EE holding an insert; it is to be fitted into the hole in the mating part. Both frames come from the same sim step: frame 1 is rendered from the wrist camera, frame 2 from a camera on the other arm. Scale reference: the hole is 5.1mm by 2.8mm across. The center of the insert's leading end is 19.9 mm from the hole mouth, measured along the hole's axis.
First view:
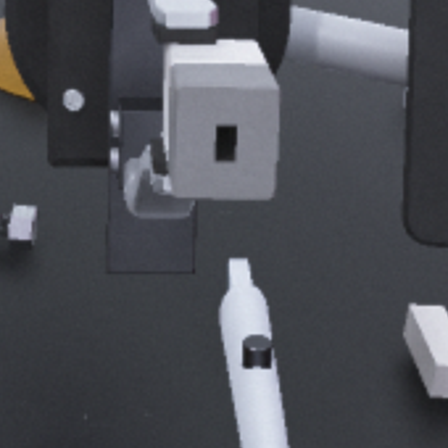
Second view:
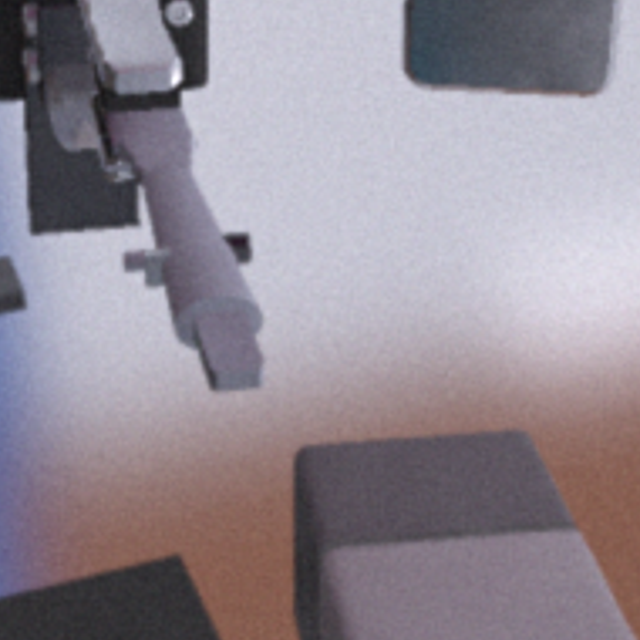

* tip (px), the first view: (236, 273)
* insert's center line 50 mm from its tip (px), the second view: (156, 148)
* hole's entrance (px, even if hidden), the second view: (410, 522)
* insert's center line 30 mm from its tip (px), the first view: (261, 426)
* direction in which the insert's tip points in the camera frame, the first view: [0.01, -0.28, 0.96]
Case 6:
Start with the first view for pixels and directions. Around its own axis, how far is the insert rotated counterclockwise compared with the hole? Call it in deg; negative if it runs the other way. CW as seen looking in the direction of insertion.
0
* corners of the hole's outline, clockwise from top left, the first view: (216, 125), (237, 125), (235, 161), (214, 161)
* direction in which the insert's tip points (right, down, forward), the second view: [0.19, 0.26, -0.95]
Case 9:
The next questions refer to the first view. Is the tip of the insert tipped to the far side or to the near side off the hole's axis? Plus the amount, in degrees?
near side, 3 deg
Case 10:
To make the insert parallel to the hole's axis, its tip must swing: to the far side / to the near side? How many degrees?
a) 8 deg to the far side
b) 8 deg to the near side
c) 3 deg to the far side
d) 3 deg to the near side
c
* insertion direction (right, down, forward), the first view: [-0.02, -0.21, 0.98]
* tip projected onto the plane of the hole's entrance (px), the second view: (273, 538)
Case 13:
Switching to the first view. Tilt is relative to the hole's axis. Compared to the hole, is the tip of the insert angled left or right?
Right.
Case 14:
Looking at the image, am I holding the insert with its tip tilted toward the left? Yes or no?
No
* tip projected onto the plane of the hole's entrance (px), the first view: (220, 210)
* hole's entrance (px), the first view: (225, 143)
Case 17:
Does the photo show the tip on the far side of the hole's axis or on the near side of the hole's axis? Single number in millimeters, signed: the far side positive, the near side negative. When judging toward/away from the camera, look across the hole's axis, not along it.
+8.9
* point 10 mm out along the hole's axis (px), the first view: (234, 169)
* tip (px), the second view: (239, 380)
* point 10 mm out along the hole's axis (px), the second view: (380, 438)
